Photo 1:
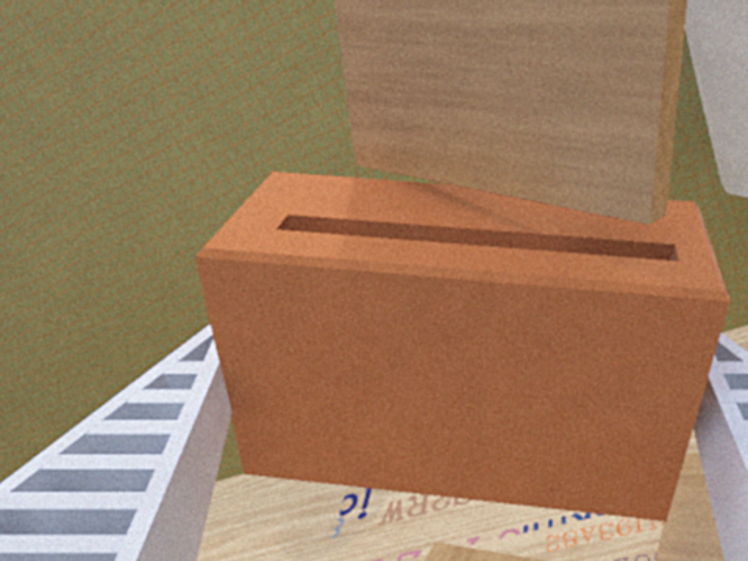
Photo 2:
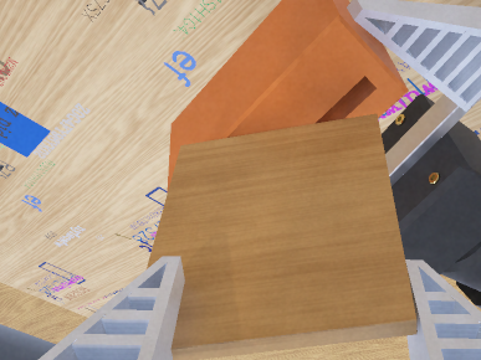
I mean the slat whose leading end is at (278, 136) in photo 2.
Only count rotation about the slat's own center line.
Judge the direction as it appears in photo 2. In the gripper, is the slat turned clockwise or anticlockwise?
Anticlockwise
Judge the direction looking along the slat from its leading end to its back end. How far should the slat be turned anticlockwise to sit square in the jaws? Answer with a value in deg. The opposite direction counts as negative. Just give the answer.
11
